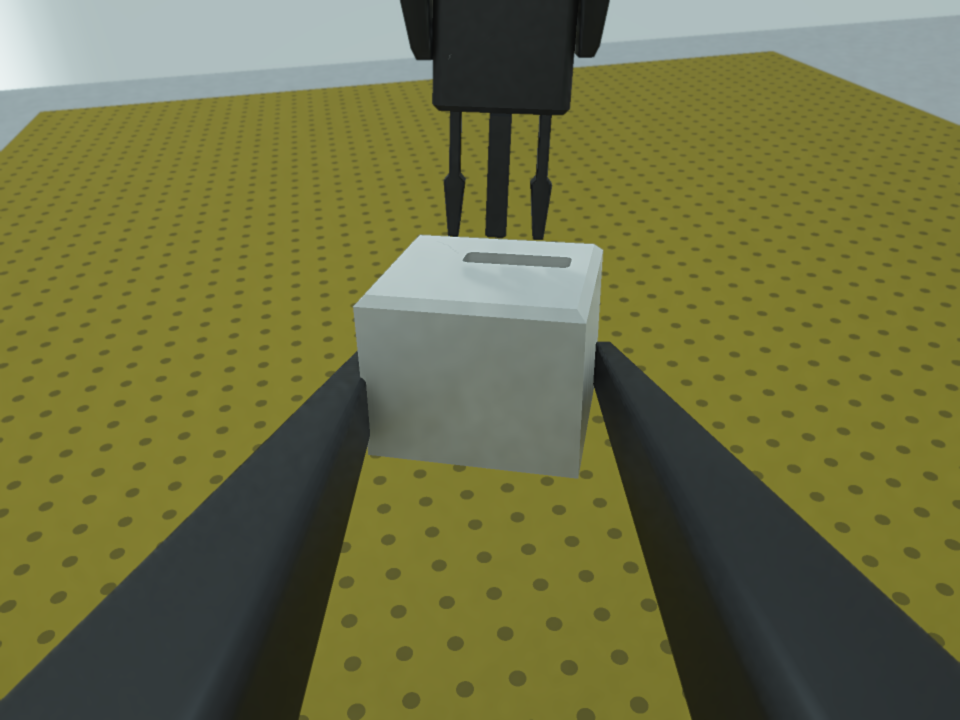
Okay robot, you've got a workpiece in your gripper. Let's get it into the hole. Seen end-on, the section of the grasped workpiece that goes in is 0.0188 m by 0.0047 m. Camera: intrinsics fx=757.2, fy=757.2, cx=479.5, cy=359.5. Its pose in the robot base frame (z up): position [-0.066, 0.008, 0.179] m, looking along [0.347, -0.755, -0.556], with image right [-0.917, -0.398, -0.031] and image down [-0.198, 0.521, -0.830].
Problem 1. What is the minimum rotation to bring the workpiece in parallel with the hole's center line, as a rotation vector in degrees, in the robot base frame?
[-4, 1, 0]
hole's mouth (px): (517, 259)
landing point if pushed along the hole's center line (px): (495, 264)
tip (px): (495, 235)
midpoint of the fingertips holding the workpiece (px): (504, 56)

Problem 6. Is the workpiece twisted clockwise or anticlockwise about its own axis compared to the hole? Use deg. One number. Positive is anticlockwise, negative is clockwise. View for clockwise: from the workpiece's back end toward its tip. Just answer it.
11
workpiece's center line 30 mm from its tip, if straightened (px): (494, 55)

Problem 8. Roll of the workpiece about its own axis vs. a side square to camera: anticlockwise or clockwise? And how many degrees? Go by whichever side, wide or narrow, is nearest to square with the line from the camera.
0°
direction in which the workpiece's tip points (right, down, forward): [-0.03, 0.91, 0.41]

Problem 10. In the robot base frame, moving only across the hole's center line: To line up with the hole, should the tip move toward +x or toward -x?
-x

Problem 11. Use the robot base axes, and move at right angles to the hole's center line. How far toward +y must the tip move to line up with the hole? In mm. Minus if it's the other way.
-3.8

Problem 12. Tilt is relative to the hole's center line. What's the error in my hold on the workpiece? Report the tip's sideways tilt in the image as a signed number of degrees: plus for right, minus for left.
-3°

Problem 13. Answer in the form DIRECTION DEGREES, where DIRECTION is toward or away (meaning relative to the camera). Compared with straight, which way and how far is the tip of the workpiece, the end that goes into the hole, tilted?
toward 3

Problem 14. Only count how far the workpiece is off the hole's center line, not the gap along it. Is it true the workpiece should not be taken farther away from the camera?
No

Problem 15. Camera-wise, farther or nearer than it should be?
Nearer

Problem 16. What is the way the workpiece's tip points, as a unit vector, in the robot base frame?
[-0.01, 0.18, -0.98]
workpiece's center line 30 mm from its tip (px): (503, 55)
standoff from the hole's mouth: 5.6 mm
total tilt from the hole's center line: 4°
